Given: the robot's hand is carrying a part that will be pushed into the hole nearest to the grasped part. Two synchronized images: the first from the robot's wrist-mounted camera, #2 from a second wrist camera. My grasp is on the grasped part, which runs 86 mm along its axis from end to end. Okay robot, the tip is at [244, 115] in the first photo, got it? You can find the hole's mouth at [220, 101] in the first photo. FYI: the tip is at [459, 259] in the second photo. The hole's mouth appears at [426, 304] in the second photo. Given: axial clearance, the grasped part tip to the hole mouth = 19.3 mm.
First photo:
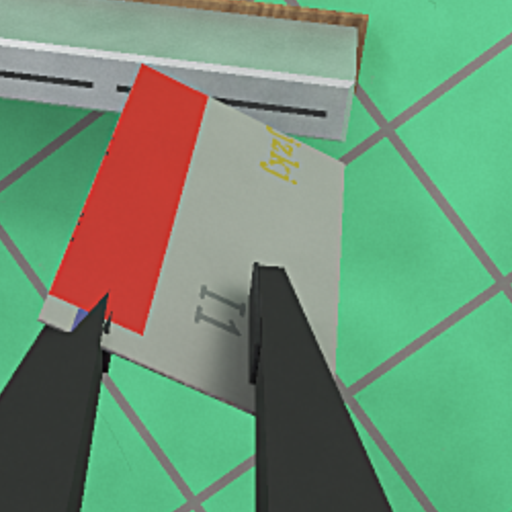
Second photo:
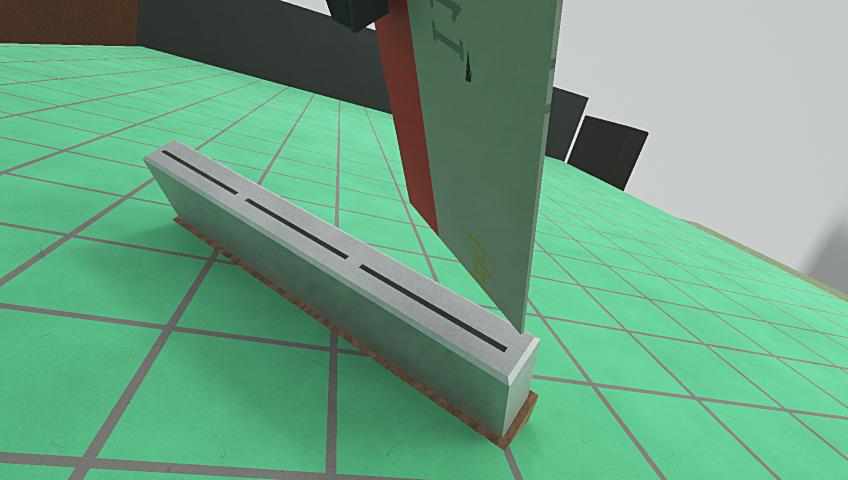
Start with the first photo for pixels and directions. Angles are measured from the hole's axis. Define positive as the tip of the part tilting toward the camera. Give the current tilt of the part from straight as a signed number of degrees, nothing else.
5
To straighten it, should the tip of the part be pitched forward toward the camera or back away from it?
The tip should be pitched back away from the camera.
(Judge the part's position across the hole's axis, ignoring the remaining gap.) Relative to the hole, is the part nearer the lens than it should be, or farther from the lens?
Nearer
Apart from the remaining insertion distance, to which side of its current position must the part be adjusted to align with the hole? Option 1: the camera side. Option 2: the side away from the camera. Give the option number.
2
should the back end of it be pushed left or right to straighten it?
left
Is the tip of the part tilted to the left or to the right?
The tip is tilted to the left.
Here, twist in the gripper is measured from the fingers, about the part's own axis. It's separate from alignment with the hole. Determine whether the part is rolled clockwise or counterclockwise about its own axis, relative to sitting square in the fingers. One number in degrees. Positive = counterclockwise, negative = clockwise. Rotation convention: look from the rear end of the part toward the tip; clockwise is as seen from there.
-22
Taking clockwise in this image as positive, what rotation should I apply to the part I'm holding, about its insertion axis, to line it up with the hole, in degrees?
-23°
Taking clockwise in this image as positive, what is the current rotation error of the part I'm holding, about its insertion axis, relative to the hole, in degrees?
+23°
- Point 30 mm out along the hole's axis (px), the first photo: [203, 156]
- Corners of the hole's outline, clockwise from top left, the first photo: [118, 85], [325, 111], [324, 117], [118, 91]
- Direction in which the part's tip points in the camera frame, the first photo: [0.15, -0.61, 0.78]
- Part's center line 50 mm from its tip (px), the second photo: [445, 102]
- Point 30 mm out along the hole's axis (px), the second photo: [419, 235]
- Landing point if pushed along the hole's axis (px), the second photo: [460, 301]
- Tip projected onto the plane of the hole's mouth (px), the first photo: [253, 81]
